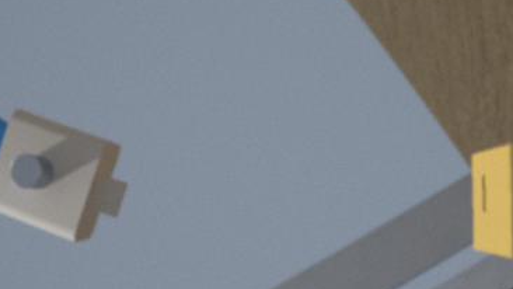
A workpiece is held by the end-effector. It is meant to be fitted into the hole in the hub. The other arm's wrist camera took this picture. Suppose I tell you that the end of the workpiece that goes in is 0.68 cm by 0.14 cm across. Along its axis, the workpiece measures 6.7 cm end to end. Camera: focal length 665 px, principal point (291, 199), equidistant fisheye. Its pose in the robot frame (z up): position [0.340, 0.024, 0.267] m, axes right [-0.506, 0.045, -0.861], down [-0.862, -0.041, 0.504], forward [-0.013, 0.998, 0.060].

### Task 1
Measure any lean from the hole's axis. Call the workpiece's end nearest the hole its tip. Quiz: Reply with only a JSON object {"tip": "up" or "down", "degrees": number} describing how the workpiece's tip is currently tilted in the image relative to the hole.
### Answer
{"tip": "down", "degrees": 20.4}
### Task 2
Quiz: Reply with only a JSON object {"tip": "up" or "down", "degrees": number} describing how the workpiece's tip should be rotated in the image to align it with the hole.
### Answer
{"tip": "up", "degrees": 20.4}
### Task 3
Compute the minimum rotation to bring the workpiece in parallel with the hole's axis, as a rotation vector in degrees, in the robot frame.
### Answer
[0, -20, -1]
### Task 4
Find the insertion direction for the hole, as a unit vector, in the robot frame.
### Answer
[-0.49, 0.05, -0.87]
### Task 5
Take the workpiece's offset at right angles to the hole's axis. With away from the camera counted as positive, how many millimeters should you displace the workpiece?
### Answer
3.3 mm
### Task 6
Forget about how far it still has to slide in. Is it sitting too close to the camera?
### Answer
Yes
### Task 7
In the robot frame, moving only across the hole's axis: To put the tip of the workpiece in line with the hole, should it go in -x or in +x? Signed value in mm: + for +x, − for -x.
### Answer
0.0
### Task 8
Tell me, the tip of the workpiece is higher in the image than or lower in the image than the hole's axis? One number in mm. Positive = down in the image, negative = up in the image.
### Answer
0.0
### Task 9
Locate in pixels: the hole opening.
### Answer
(484, 193)
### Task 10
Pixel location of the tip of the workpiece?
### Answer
(121, 200)
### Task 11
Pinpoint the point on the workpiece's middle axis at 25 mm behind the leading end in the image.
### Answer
(6, 157)
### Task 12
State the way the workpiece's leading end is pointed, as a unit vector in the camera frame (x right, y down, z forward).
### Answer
[0.94, 0.33, 0.01]
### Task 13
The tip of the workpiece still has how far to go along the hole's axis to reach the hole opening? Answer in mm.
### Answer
68.9 mm
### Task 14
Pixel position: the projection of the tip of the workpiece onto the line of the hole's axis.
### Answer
(125, 200)
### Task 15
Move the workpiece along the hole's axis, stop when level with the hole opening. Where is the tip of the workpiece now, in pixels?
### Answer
(489, 193)
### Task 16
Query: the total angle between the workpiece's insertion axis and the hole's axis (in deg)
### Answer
20.4°
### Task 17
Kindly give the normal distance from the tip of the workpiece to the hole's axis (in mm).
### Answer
3.3 mm
